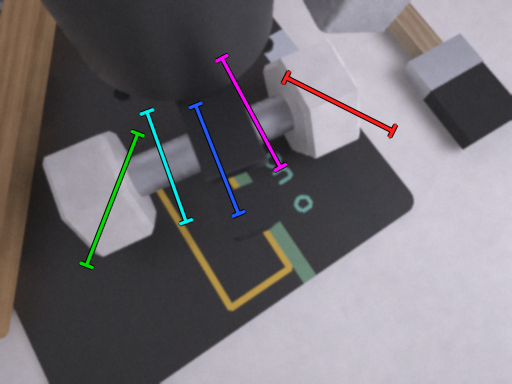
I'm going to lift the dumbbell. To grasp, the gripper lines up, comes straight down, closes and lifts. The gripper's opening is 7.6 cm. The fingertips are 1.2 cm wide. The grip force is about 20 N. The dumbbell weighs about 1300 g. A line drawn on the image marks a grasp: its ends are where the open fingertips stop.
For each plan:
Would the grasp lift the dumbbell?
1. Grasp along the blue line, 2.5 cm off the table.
Yes
